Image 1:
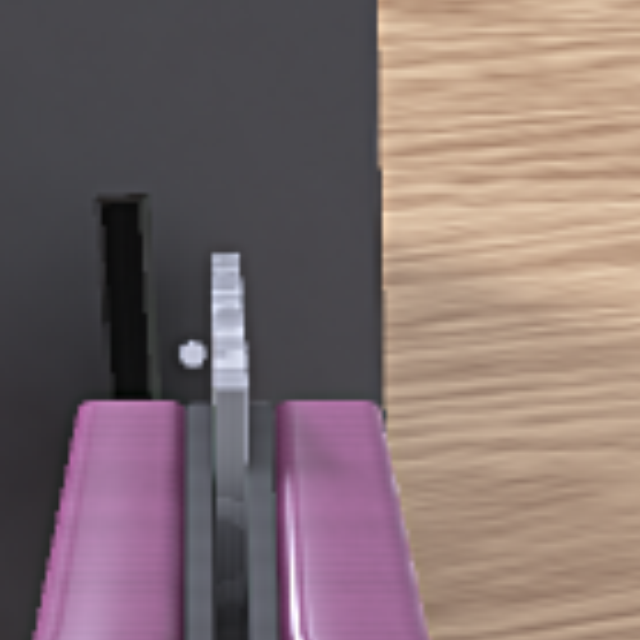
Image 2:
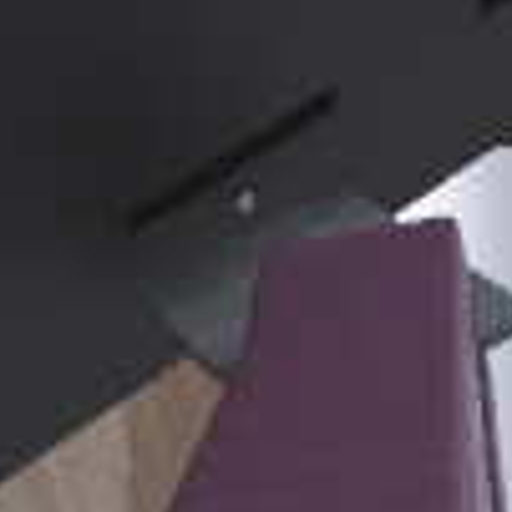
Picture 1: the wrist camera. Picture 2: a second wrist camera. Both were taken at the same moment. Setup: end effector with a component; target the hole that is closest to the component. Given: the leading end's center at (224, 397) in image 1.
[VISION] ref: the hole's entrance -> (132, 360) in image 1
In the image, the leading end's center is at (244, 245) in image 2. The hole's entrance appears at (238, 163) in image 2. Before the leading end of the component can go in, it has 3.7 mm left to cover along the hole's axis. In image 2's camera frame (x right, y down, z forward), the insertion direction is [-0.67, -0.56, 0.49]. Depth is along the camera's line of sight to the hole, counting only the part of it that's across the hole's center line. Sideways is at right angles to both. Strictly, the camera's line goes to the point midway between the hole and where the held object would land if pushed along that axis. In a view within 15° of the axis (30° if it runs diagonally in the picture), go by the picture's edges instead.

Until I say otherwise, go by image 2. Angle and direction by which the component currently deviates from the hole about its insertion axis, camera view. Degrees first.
2° clockwise

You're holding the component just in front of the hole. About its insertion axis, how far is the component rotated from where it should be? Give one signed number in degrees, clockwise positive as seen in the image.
+2°

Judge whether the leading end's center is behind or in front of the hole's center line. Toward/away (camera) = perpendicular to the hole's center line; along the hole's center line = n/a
behind

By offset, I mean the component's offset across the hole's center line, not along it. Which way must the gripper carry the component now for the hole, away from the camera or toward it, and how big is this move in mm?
Toward the camera, 4.3 mm.

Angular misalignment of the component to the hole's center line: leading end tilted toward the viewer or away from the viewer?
away

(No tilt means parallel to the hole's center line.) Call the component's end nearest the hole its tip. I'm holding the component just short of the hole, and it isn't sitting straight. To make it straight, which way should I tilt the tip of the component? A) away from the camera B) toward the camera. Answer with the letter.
B
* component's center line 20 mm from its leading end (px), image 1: (227, 493)
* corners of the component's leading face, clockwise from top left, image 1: (211, 251), (238, 251), (236, 534), (210, 534)
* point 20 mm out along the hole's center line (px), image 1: (208, 407)
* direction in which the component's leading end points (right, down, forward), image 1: [0.00, -0.40, 0.92]
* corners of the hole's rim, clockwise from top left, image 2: (130, 217), (334, 90), (337, 114), (136, 240)
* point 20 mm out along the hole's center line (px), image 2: (375, 274)
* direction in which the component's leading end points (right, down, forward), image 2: [-0.52, -0.41, 0.75]
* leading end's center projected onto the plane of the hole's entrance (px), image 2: (221, 226)
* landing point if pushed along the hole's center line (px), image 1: (209, 389)
